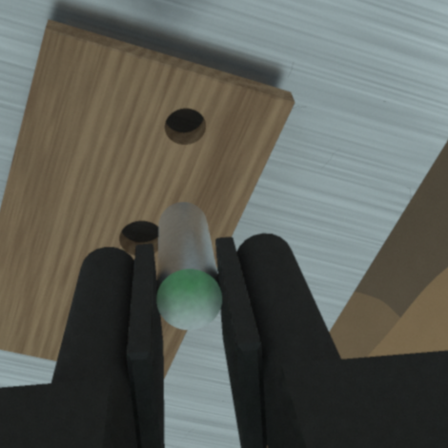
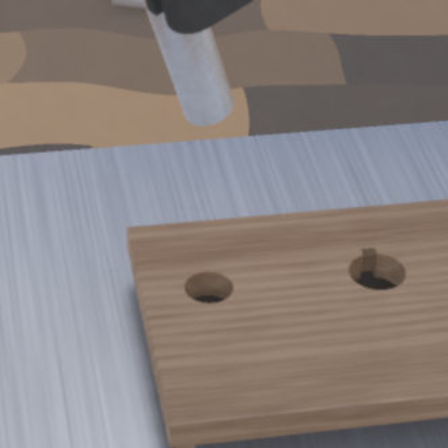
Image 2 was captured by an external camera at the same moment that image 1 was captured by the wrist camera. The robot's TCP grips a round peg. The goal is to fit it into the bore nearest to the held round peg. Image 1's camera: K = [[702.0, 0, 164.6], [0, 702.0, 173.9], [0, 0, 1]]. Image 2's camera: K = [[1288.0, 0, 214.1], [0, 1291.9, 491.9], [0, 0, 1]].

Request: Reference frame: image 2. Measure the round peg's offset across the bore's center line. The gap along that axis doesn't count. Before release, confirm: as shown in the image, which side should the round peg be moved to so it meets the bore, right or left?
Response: Right
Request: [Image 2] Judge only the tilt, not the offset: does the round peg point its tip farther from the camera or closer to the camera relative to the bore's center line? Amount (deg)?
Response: 11° farther
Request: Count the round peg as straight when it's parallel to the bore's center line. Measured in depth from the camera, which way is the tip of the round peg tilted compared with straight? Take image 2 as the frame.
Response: Away from the camera
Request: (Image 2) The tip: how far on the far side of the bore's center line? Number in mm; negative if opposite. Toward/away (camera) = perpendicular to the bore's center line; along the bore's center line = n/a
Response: -3.2
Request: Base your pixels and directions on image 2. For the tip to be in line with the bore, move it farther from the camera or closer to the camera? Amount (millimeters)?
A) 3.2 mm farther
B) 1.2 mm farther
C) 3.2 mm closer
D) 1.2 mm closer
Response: A
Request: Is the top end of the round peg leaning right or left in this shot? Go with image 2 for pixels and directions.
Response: Left.
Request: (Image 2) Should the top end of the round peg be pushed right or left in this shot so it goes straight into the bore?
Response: Right.
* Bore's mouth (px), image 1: (185, 126)
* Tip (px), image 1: (183, 225)
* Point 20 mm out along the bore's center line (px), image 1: (190, 174)
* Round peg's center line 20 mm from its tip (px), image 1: (186, 265)
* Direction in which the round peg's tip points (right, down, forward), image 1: [0.00, -0.23, 0.97]
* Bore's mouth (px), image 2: (208, 287)
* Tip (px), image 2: (209, 107)
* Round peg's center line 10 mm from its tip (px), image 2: (192, 59)
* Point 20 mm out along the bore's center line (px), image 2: (211, 198)
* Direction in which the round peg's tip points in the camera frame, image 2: [0.26, 0.51, 0.82]
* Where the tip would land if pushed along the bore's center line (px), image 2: (204, 298)
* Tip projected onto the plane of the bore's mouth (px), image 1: (174, 118)
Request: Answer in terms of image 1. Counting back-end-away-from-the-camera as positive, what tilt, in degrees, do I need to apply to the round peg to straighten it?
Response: 19 degrees
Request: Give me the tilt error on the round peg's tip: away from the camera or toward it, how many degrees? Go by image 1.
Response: Away from the camera, 19°
